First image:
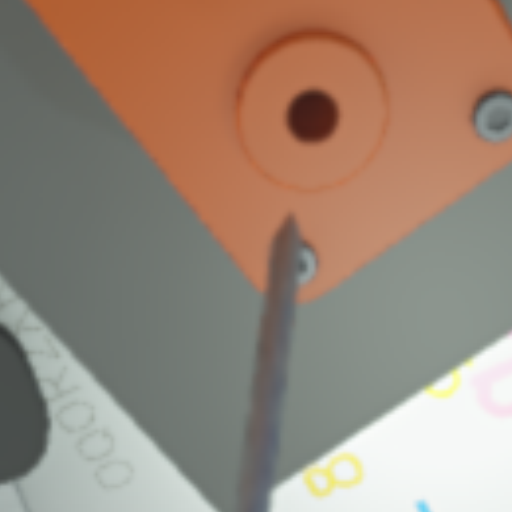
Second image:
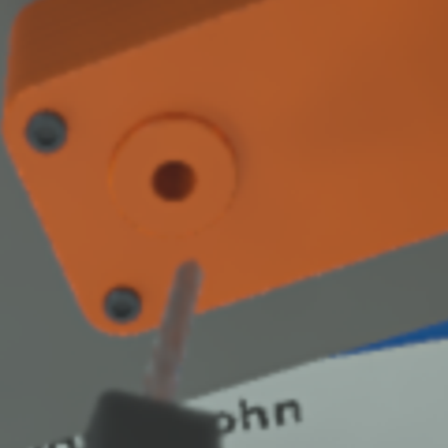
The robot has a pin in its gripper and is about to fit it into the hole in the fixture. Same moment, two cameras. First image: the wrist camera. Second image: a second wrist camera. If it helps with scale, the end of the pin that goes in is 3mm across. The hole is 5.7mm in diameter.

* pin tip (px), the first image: [291, 213]
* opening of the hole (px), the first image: [312, 116]
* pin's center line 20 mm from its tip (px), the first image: [273, 352]
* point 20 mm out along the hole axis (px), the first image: [326, 192]
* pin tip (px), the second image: [192, 259]
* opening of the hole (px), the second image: [174, 181]
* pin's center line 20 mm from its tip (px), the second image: [173, 332]
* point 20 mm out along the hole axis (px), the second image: [182, 266]
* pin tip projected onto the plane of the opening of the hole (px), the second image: [181, 155]
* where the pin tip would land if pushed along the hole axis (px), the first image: [278, 119]
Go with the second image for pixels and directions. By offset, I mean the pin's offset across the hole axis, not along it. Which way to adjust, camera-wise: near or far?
Far.
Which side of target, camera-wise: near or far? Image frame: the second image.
Near.
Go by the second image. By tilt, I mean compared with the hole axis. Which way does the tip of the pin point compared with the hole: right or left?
Right
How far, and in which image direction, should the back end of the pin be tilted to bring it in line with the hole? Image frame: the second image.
8° to the right
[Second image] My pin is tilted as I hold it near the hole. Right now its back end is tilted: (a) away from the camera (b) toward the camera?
b
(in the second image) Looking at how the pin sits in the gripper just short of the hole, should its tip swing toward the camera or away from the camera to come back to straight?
Its tip should swing 11° toward the camera.
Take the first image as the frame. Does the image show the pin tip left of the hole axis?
yes
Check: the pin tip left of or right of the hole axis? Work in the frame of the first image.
left
